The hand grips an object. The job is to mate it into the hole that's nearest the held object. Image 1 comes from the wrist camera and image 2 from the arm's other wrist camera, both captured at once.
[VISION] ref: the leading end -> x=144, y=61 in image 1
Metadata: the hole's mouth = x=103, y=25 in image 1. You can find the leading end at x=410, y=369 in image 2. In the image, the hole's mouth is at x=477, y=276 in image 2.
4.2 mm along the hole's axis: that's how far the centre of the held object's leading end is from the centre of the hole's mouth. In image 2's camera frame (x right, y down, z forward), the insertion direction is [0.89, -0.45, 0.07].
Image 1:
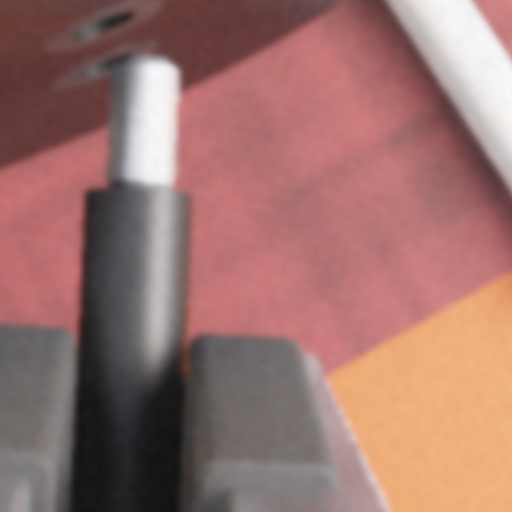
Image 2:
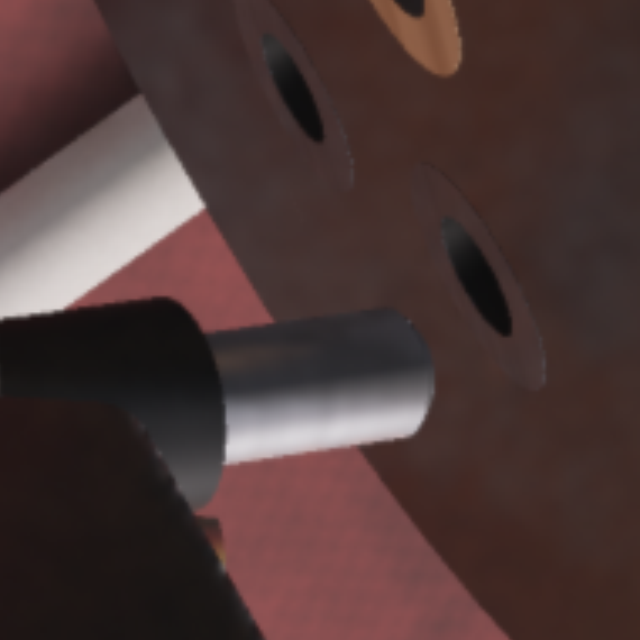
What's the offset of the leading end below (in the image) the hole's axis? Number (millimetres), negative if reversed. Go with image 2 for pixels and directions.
2
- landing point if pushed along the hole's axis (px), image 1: x=126, y=14

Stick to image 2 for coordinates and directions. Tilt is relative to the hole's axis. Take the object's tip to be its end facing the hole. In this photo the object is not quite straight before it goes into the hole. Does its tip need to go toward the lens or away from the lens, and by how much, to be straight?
Toward the lens, 18°

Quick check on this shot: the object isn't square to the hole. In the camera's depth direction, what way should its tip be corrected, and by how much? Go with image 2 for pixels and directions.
Toward the camera, 18°
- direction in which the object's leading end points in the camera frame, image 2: [0.94, -0.12, 0.31]
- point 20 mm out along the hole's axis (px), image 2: x=55, y=492
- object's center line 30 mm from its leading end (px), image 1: x=127, y=429
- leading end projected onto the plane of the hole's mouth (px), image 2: x=499, y=324
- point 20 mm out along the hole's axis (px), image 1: x=192, y=250
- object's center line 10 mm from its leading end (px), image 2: x=197, y=401

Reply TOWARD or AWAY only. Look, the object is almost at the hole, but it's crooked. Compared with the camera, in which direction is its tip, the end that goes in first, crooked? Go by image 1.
AWAY

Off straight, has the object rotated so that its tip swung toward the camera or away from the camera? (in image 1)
Away from the camera
